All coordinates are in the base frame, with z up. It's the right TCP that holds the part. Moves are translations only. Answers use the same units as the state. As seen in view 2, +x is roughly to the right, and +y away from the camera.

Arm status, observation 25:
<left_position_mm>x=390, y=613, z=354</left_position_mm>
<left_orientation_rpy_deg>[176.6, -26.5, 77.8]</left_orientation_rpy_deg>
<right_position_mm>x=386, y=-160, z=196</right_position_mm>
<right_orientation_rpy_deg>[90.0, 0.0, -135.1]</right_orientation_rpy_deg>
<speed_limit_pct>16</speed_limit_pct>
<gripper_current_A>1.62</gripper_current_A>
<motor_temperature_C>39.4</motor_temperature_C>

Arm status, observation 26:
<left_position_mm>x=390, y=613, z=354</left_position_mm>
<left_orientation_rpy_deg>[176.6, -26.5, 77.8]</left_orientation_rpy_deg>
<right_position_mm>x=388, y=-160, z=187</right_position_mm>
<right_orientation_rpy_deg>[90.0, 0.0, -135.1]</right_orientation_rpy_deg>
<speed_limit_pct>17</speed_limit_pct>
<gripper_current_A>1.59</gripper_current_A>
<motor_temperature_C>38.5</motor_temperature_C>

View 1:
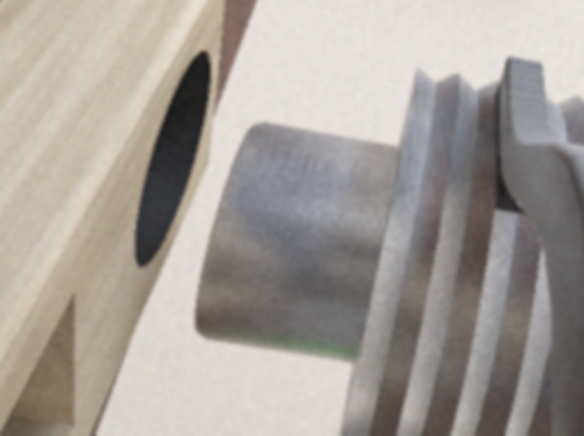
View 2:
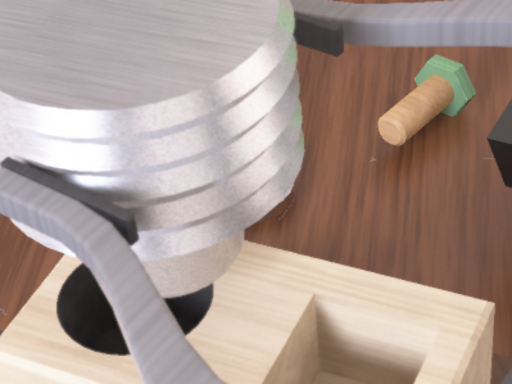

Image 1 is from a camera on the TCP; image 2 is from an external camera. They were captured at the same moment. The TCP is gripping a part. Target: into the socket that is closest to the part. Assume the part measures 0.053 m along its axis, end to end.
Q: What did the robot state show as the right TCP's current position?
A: x=388, y=-160, z=187
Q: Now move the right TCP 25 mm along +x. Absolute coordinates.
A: x=413, y=-160, z=187
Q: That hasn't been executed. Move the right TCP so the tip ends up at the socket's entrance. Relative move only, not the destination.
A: x=-8, y=-2, z=-10
